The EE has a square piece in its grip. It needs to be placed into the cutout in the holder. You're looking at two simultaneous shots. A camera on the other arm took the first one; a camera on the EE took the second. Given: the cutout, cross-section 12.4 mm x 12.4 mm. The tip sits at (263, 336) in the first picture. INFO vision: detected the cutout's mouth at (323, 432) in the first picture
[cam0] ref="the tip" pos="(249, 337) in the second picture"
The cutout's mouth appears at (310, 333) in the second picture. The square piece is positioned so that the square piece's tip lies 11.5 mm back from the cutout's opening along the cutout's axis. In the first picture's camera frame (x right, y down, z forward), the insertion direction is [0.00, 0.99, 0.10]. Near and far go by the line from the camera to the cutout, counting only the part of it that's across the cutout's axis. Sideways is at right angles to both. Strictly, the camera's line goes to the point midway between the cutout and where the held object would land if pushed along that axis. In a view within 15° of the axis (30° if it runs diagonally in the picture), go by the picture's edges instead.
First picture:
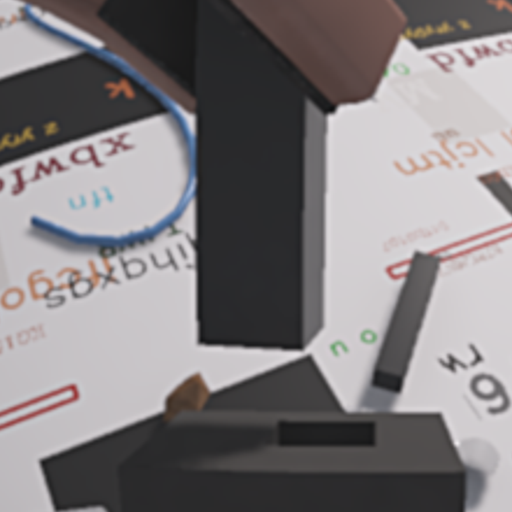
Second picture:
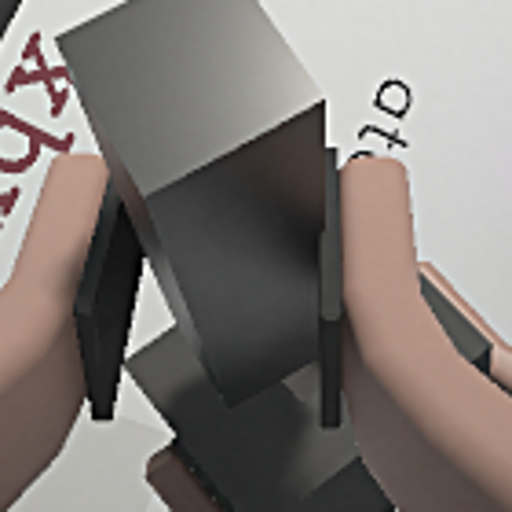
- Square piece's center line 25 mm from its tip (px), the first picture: (264, 118)
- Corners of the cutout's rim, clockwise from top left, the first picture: (277, 420), (375, 421), (376, 446), (263, 446)
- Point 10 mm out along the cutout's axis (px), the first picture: (322, 349)
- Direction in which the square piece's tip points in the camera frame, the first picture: [-0.02, 0.98, 0.22]
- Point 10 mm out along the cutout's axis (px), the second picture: (300, 305)
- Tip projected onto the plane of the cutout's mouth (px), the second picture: (263, 367)
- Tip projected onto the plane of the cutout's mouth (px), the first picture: (265, 432)

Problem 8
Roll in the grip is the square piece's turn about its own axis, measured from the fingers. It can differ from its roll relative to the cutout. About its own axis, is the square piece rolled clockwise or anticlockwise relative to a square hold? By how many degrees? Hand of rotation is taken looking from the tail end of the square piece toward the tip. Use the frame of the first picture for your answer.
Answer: Anticlockwise, 32 degrees

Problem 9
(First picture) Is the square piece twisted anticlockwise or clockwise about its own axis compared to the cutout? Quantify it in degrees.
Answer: Clockwise, 7 degrees

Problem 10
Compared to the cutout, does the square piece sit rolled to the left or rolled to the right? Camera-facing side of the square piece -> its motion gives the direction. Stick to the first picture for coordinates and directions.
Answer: Left

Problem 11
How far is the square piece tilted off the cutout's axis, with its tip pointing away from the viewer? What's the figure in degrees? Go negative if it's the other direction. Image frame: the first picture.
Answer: 7

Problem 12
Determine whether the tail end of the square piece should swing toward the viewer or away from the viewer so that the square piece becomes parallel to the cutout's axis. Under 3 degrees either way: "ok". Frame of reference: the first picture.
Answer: Away

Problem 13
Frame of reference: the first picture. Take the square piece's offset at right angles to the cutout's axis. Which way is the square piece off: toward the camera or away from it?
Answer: Away from the camera, 1 mm.

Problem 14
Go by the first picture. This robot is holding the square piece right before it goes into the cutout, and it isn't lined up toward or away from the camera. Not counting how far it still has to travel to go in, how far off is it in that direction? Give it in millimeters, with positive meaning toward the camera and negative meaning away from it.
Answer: -1 mm

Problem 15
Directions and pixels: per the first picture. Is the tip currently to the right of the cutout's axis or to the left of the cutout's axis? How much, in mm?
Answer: Left, 7 mm

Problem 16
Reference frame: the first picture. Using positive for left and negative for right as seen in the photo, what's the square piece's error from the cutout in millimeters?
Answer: +7 mm
